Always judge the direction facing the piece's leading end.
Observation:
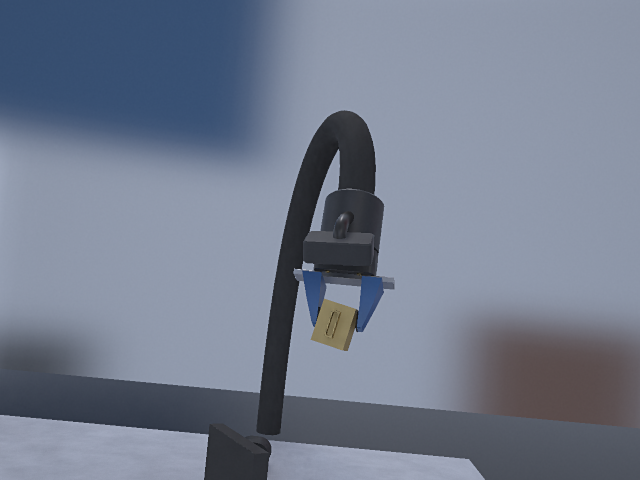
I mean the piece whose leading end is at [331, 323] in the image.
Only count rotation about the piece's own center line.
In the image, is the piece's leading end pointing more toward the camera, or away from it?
toward

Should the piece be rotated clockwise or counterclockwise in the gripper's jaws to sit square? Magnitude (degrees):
12° counterclockwise

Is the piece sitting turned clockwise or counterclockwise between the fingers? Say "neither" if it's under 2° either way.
clockwise
